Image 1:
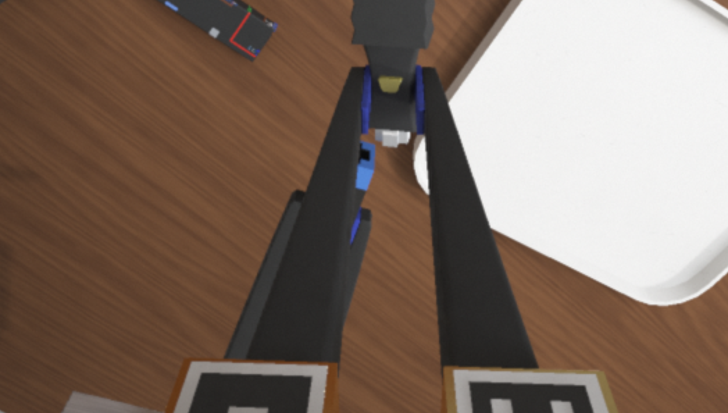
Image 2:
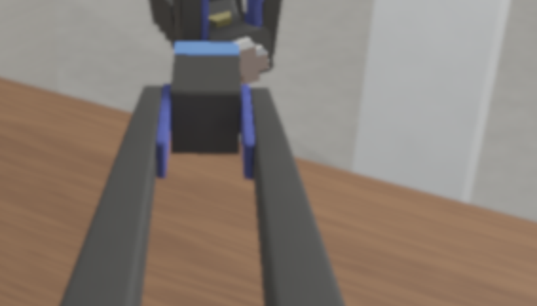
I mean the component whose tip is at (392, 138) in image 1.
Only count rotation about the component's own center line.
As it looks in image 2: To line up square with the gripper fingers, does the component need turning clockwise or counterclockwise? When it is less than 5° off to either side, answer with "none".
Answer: Clockwise
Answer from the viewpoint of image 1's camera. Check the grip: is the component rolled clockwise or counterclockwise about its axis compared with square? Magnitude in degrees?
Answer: Clockwise, 10°
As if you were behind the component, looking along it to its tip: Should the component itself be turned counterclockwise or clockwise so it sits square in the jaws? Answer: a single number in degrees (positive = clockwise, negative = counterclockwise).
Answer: -10
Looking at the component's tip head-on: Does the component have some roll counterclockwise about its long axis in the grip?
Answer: Yes
